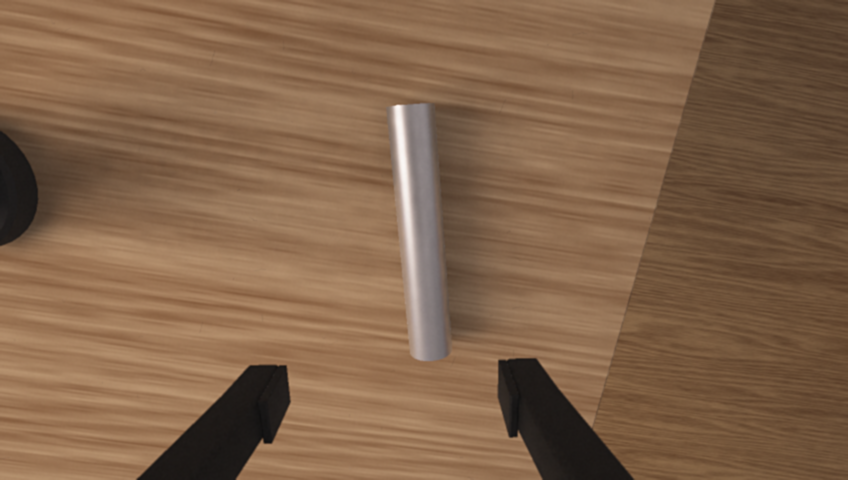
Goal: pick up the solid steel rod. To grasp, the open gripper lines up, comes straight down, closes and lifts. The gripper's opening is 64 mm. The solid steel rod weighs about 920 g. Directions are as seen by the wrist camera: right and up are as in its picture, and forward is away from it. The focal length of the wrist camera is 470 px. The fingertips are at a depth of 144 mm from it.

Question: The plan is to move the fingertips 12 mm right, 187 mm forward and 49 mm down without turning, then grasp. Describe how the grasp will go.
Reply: The fingers miss it, and close on air.

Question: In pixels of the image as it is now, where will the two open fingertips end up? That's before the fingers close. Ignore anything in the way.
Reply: [382, 372] and [472, 369]

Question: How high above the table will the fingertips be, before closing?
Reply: 19 mm
